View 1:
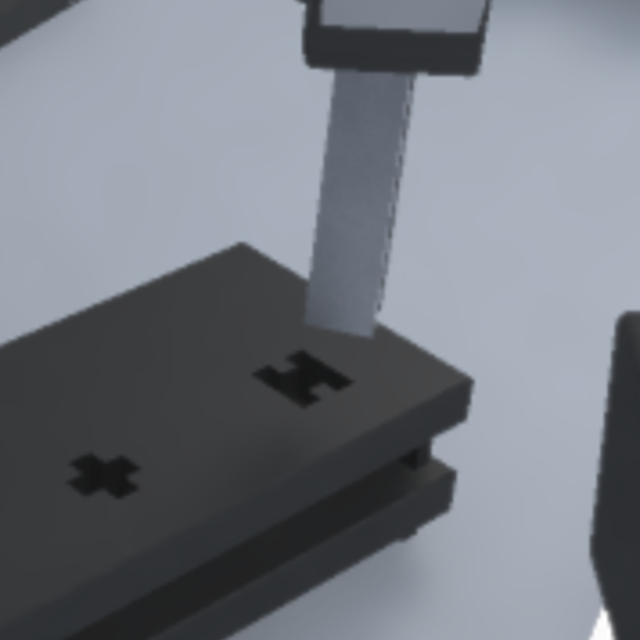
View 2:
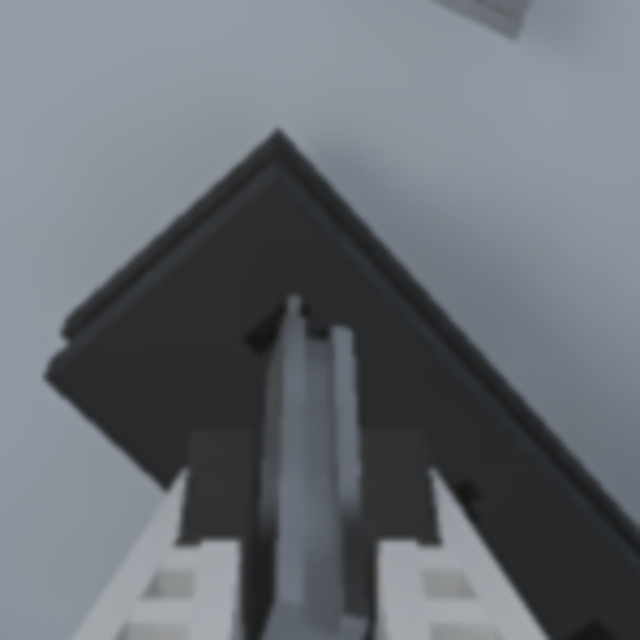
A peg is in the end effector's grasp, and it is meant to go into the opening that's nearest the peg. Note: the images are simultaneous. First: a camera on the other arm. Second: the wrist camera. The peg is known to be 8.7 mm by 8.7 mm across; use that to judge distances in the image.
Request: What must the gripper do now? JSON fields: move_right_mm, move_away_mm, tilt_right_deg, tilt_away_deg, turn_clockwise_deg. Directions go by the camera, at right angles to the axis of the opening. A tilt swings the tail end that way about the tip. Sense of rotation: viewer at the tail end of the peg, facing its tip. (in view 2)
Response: {"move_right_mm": -2.3, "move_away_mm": 3.9, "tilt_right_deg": 0, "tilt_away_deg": 0, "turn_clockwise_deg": 32}
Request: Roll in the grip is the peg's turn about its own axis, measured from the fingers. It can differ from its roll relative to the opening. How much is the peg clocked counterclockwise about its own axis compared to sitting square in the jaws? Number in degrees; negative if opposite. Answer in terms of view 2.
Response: -16
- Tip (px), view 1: [343, 313]
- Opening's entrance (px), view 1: [302, 378]
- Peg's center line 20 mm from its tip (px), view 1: [362, 173]
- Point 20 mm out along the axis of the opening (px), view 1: [319, 245]
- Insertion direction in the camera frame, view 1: [-0.07, 0.81, 0.58]
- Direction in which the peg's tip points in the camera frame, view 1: [-0.07, 0.80, 0.59]
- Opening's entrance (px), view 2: [292, 341]
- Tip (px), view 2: [309, 351]
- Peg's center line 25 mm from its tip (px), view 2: [309, 445]
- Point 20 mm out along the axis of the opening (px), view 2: [289, 407]
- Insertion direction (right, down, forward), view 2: [0.01, -0.52, 0.85]
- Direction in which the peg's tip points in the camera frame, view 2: [0.00, -0.52, 0.85]
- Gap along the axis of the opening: 11.8 mm
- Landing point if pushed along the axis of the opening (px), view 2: [310, 315]
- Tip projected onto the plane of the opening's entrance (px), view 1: [333, 390]
